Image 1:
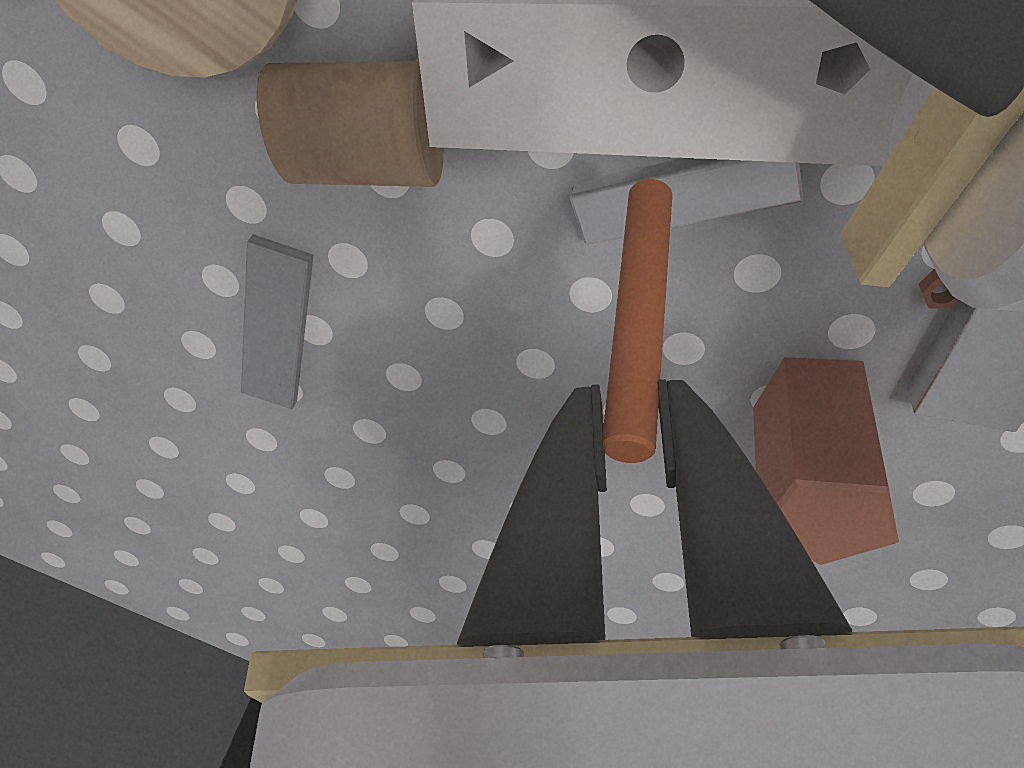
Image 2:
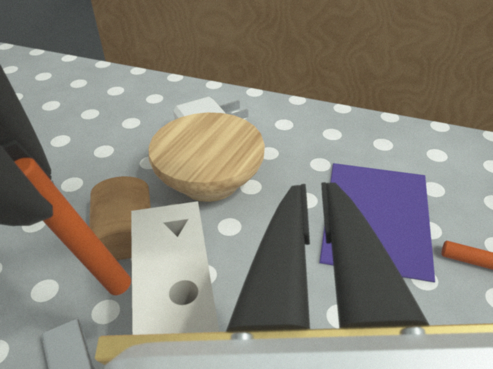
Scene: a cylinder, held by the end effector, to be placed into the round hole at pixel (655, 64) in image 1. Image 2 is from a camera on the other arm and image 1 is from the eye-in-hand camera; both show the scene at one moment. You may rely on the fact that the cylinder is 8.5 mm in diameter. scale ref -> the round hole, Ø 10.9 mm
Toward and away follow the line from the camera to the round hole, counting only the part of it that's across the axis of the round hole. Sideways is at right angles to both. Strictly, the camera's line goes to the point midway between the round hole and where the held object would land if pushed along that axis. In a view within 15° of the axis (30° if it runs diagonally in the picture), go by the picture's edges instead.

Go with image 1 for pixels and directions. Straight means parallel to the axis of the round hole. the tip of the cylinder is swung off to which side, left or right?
left
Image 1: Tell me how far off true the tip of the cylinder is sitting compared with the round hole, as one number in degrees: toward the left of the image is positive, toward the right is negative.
2.1°
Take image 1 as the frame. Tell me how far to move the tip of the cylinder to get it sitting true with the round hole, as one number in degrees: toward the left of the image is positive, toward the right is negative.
-2.1°
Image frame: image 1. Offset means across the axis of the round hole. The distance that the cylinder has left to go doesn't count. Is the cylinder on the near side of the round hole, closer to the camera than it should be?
No
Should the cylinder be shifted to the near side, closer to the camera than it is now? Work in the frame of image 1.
Yes
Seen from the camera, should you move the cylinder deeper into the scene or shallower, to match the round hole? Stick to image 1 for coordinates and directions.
Shallower
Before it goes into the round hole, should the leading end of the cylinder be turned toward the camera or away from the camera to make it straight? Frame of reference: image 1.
away
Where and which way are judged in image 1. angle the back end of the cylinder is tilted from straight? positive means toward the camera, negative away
-14.3°
